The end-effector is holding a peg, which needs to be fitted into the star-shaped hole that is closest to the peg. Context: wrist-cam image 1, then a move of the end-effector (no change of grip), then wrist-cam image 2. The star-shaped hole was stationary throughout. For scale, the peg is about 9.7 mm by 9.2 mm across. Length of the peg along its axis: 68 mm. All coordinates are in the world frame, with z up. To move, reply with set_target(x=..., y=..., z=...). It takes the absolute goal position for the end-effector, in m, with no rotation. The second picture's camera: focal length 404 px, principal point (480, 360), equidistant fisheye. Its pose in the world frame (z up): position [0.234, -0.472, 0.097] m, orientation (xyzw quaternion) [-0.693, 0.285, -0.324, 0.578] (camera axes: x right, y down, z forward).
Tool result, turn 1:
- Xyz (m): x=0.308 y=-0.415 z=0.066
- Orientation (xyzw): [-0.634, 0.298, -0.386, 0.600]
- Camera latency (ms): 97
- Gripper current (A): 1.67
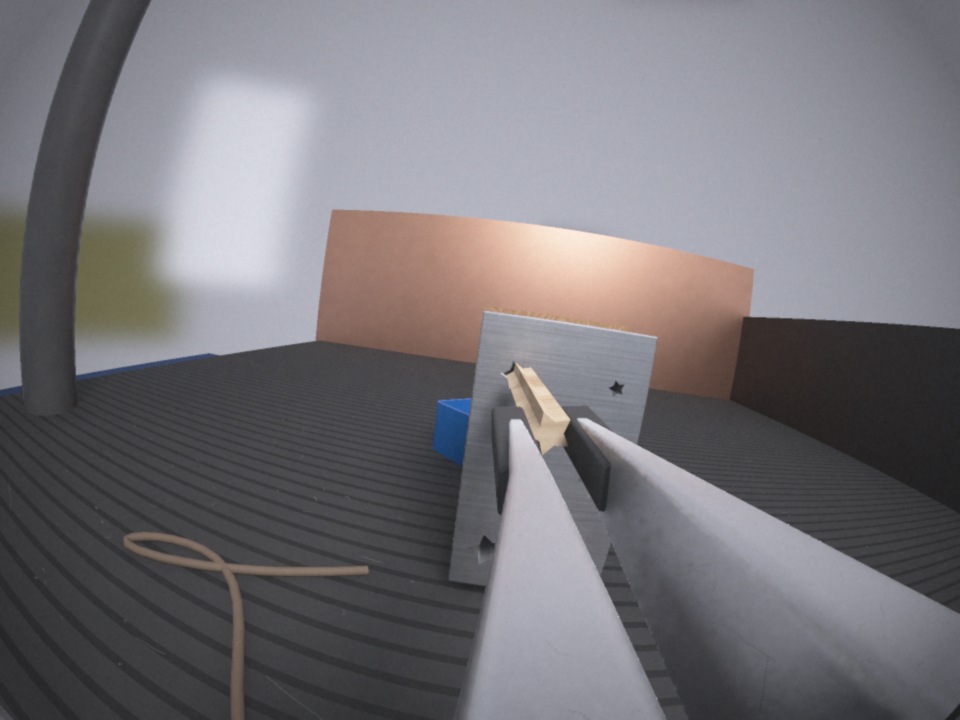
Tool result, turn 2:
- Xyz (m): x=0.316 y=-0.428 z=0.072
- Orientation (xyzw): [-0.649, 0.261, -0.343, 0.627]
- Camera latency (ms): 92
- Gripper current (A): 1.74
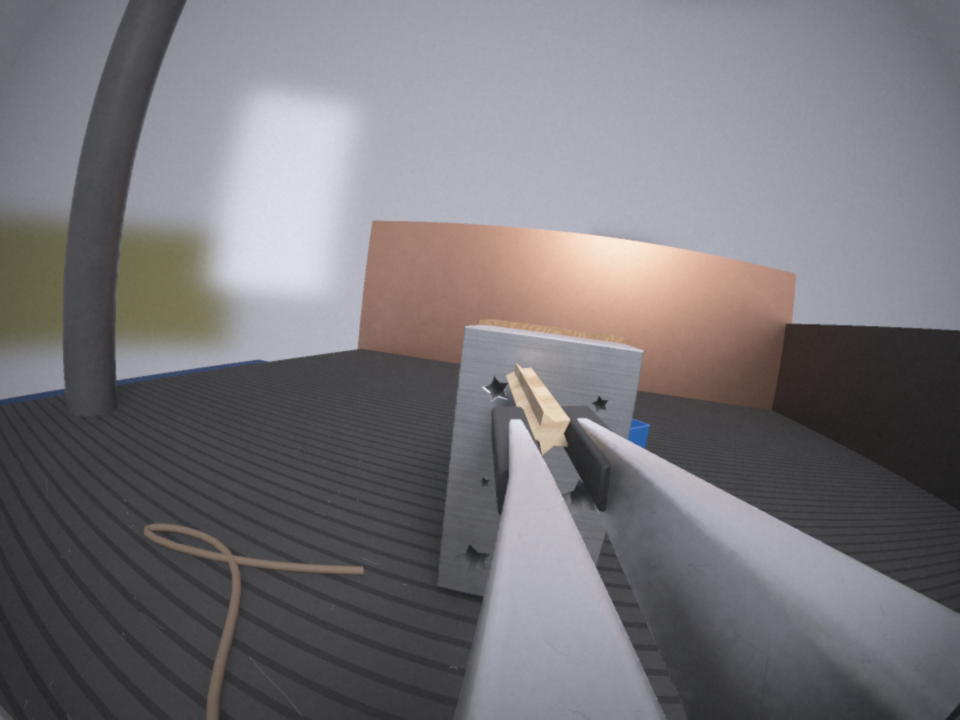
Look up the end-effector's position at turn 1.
x=0.308 y=-0.415 z=0.066
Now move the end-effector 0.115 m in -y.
set_target(x=0.316, y=-0.543, z=0.072)
